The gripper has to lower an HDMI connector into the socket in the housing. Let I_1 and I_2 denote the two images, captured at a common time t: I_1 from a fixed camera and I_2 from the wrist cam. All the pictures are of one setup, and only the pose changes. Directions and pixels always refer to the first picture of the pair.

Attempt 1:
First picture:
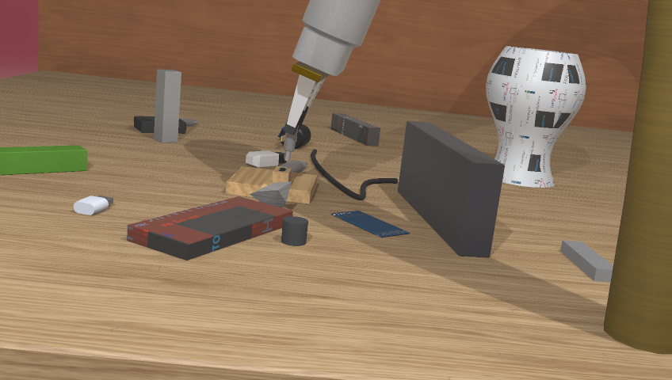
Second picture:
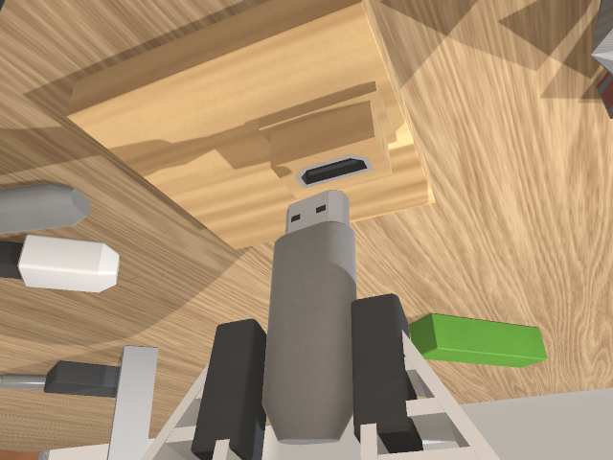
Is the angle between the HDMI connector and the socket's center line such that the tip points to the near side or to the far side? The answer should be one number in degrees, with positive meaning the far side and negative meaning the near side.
-2

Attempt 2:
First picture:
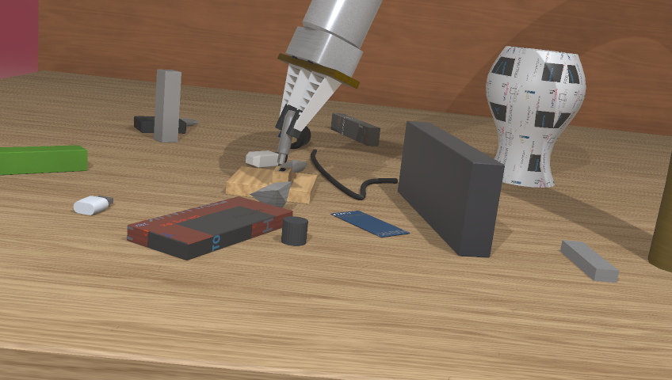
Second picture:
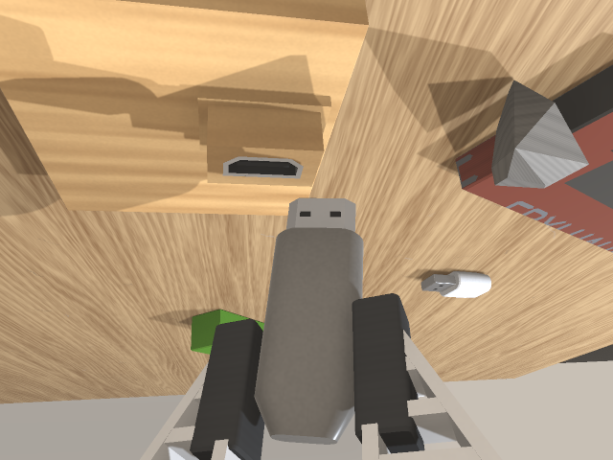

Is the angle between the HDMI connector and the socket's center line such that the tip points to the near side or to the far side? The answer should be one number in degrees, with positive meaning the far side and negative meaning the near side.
-9

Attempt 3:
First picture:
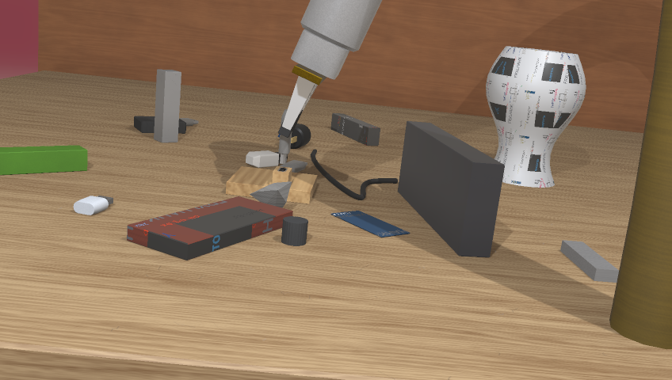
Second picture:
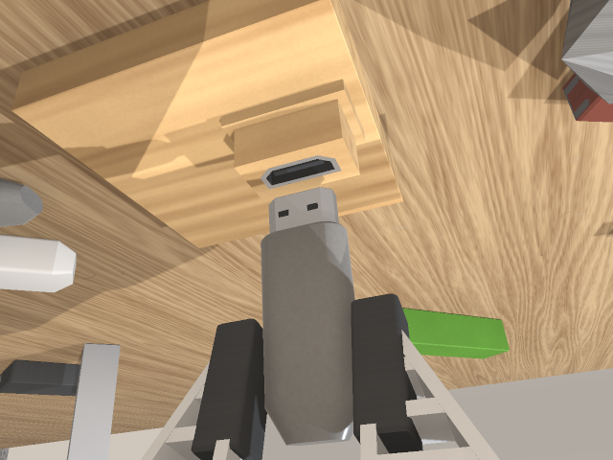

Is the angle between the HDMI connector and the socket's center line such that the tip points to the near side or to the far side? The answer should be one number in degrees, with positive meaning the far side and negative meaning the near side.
0

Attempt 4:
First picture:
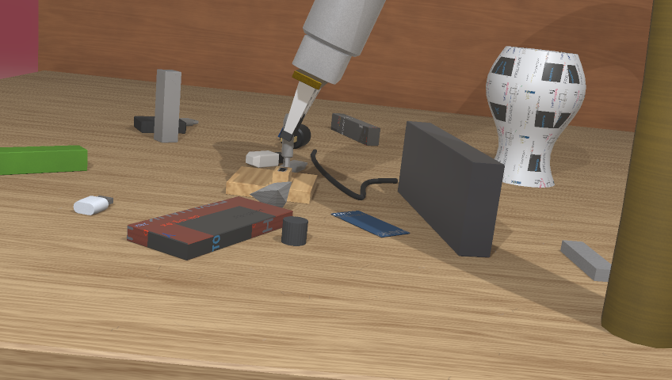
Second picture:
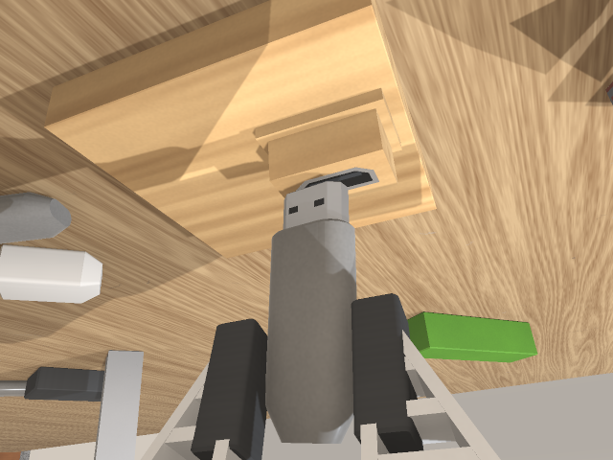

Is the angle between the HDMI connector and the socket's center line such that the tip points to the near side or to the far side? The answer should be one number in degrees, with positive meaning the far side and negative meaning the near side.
-6

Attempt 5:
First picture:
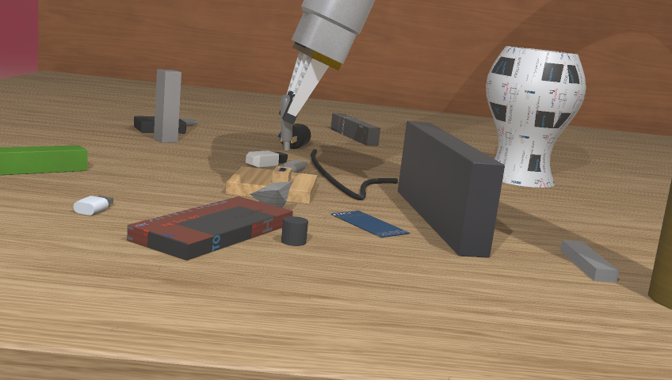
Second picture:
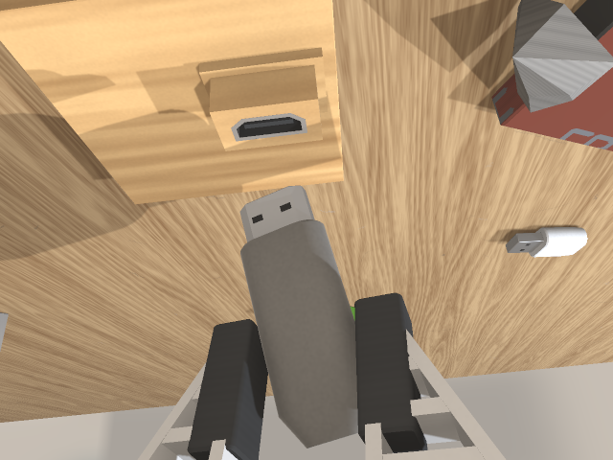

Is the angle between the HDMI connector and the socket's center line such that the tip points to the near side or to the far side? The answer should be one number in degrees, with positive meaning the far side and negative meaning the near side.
11
